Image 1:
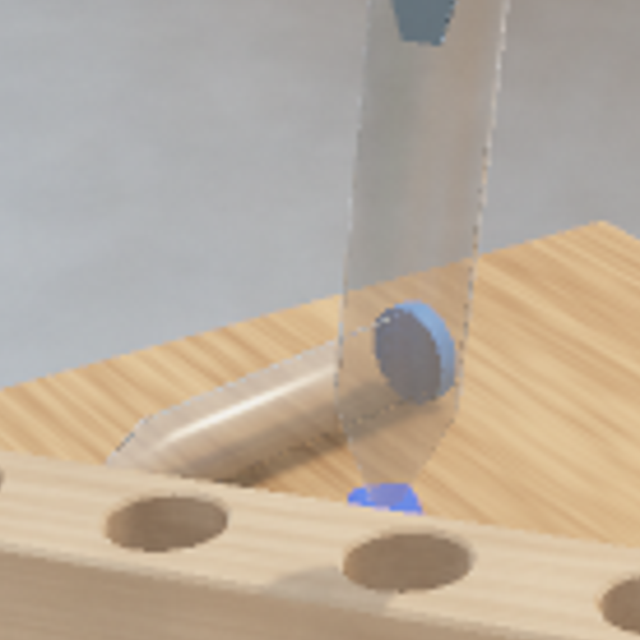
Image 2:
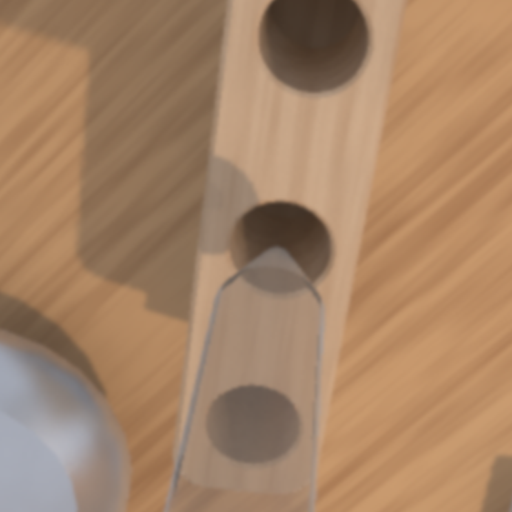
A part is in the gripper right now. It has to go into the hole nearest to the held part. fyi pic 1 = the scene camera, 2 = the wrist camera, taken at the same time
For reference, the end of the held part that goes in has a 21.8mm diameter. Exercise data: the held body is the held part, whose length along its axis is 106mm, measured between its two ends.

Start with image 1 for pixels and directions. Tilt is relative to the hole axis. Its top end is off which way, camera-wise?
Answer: Toward the camera.
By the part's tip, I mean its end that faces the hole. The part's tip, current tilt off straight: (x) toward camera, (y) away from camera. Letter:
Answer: y
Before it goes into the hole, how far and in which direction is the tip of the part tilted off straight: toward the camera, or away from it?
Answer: 4° away from the camera
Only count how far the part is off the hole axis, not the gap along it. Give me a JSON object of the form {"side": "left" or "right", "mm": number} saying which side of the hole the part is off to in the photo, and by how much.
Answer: {"side": "left", "mm": 3.4}
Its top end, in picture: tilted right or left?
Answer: right
